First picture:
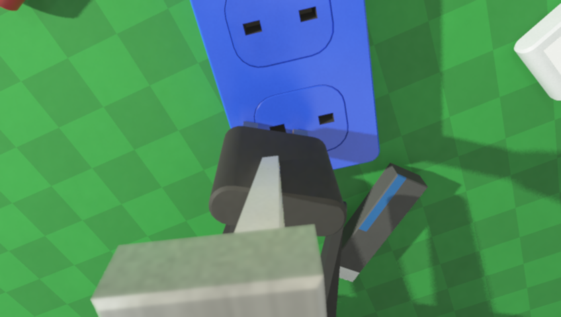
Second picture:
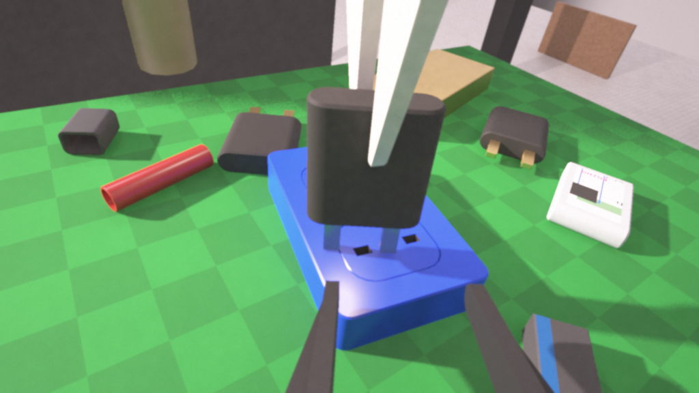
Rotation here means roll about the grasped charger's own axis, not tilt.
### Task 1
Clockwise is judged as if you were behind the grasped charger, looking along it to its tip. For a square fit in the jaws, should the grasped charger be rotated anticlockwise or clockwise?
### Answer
Anticlockwise

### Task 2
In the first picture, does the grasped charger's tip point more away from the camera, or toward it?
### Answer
Away
